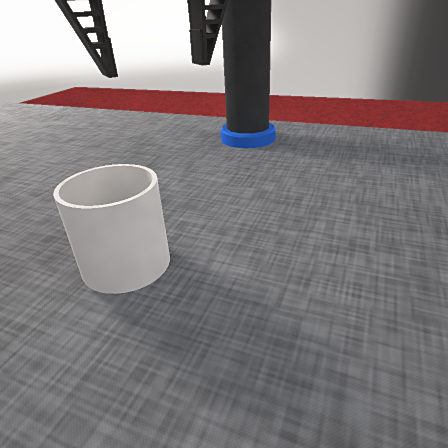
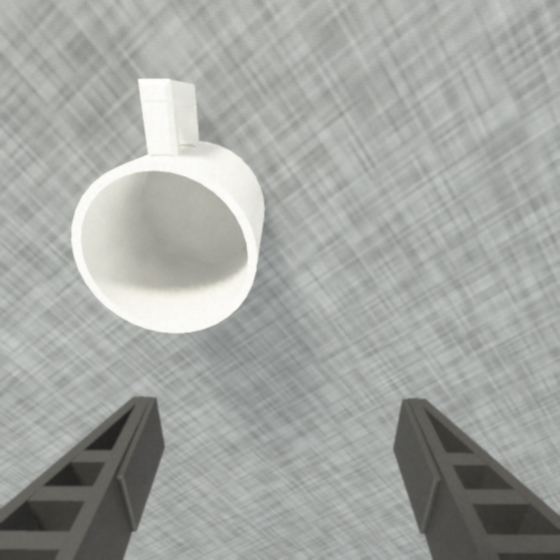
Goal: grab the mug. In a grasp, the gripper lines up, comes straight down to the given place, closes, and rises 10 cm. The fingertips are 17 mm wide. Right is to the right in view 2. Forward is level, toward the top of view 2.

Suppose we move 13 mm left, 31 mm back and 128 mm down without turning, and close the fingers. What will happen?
A finger hits the mug on the way in.

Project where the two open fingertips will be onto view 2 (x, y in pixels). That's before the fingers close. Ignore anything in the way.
[208, 295] and [307, 296]

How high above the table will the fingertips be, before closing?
27 mm

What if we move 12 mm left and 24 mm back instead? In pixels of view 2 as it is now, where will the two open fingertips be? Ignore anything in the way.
[131, 487] and [343, 488]

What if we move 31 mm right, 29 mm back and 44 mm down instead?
[284, 389] and [436, 390]

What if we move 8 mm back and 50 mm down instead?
[202, 337] and [357, 338]

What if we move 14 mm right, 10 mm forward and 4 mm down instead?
[217, 379] and [454, 381]
